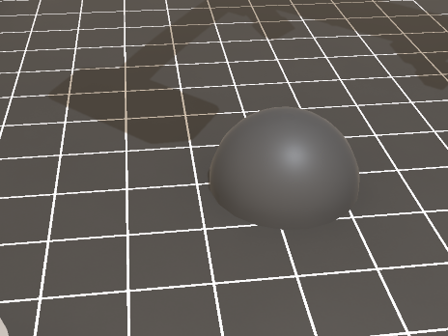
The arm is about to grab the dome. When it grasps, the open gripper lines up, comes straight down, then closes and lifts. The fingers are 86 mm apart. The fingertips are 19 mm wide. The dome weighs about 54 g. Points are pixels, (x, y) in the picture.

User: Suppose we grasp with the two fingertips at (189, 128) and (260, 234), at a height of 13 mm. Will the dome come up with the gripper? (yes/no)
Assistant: no
